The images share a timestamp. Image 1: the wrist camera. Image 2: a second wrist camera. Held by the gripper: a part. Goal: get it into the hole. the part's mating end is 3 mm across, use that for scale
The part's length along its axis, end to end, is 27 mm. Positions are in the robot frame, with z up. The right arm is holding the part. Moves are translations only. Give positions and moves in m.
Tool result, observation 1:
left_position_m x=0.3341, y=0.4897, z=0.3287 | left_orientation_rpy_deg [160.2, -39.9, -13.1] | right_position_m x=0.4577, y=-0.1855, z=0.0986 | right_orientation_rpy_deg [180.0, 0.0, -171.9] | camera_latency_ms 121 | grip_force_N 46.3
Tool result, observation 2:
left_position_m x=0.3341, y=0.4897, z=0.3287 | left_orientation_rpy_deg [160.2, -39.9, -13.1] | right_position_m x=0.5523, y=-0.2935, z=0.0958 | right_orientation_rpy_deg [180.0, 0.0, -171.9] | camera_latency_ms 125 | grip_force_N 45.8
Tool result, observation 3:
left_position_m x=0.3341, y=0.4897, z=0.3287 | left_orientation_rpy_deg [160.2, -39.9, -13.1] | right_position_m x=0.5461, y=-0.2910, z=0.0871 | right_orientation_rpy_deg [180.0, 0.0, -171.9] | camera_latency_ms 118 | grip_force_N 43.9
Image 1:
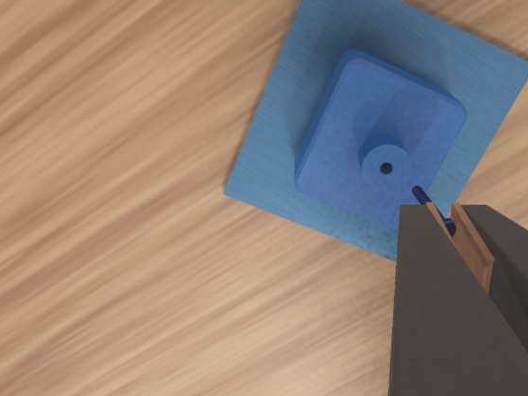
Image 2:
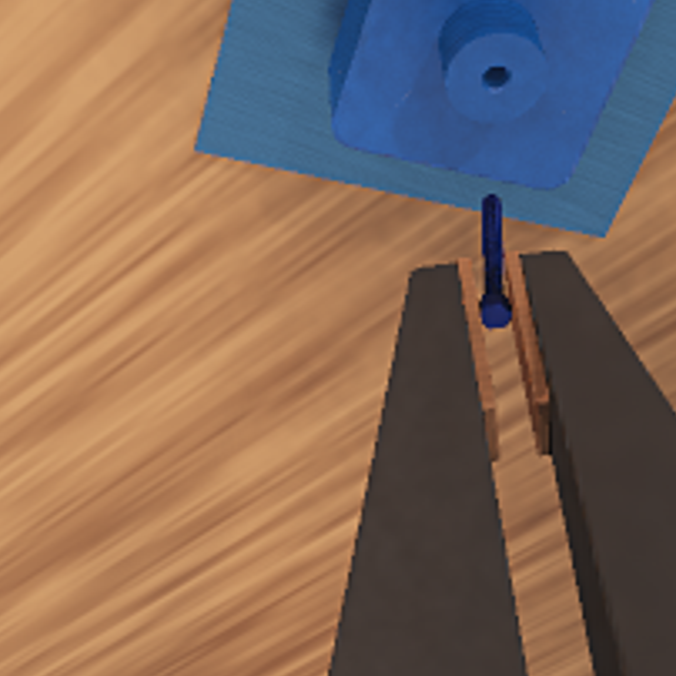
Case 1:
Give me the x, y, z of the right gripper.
x=0.5461, y=-0.2910, z=0.0871
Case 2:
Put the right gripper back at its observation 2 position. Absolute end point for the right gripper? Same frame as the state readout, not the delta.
x=0.5523, y=-0.2935, z=0.0958
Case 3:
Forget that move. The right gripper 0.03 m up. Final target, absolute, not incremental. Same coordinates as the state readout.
x=0.5461, y=-0.2910, z=0.1171
